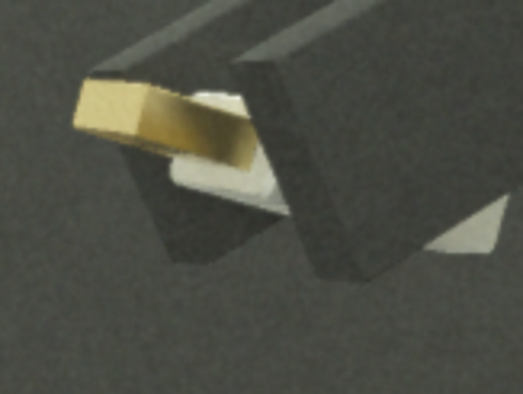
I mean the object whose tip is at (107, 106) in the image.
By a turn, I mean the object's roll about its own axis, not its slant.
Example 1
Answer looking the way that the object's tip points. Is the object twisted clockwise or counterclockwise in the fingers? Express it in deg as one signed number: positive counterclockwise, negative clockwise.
3.9
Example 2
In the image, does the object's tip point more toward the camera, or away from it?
toward
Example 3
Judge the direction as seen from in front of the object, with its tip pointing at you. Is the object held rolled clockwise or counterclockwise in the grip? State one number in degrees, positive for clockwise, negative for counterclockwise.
3.9
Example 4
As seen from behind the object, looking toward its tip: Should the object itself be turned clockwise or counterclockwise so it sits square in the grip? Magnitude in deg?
3.9° clockwise
